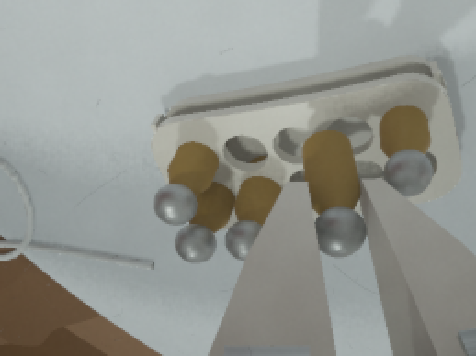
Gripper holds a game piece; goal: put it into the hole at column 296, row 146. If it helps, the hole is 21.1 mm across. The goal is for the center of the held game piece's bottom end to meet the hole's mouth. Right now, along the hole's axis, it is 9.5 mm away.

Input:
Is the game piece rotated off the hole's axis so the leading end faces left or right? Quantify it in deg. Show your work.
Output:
Leading end at (327, 148)
50 mm back along its center line: (339, 230)
If it were straight, that would be at (315, 229)
The difference has a component of 23.6 px right
At about 2.89 px/mm, that's 23.6 / 2.89 = 8.2 mm
Its back end leans asin(8.2 / 50) = 9° that way, so its leading end points left
So: left, 9°
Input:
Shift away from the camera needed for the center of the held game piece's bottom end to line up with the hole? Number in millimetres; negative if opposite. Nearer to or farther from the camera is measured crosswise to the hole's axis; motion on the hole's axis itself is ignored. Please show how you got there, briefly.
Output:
Leading end at (327, 148), hole at (296, 146)
Gap along the axis ≈ 9.5 mm
Pushed straight in, it lands at (328, 136)
Its miss has a component of 14.6 px toward the camera
Scale that way ≈ 1.79 px/mm
Offset = 14.6 / 1.79 = 8.2 mm
So: 8.2
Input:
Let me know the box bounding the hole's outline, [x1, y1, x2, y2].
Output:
[272, 127, 319, 164]
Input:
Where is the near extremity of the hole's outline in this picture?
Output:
(299, 127)
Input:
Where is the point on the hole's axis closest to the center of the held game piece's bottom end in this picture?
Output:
(293, 158)
